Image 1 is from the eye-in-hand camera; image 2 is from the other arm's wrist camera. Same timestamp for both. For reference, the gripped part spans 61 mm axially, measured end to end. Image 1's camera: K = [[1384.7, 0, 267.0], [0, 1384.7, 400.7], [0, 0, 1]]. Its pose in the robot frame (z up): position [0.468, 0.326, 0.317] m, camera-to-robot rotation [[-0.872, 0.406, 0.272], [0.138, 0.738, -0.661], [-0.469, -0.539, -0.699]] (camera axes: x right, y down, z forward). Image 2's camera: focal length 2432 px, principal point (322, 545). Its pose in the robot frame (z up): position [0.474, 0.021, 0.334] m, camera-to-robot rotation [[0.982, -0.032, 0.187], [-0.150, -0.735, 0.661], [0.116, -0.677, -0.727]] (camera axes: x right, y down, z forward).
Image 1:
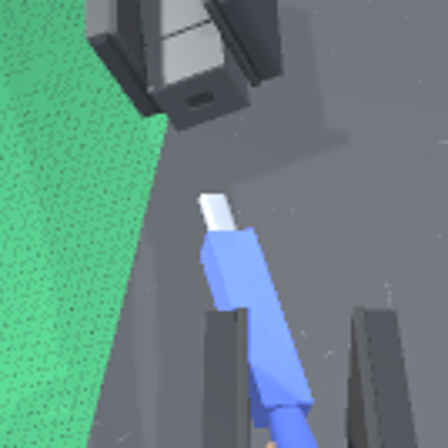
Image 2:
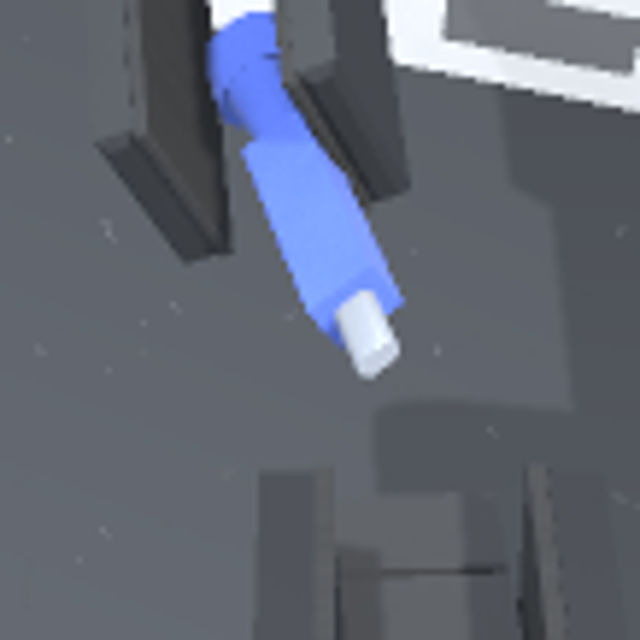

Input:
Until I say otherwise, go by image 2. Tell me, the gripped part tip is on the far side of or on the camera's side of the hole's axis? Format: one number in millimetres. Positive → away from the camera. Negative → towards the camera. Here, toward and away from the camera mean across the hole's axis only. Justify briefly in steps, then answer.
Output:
Image 2: leading end at (378, 359), hole at (410, 547)
Image 1: leading end at (212, 198), hole at (200, 100)
Let g be the gap along the axis, d the offset away from image 2's camera, and s the offset to the right in image 2
s ≈ -0.4 mm
In image 2 it looks 16.0 mm out along the axis: 0.61 g - 0.79 d = 16.0
In image 1 it looks 14.1 mm out along the axis: 0.74 g + 0.66 d + 0.12 s = 14.1
Solving: g = 22.0 mm, d = -3.3 mm
Final answer: -3.3
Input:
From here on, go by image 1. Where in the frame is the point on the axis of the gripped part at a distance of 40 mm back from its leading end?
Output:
(285, 421)
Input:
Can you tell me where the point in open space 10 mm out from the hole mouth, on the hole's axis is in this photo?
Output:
(207, 149)
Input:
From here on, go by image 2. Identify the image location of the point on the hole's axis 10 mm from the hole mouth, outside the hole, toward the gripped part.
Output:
(399, 472)
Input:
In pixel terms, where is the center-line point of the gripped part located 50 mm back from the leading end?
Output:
(264, 95)
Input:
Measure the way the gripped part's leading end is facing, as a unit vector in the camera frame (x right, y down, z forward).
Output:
[0.21, 0.59, -0.78]
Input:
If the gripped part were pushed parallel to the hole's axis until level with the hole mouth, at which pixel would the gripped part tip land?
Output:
(400, 515)
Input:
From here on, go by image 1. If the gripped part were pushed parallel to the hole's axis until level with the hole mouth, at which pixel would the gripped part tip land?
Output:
(197, 86)
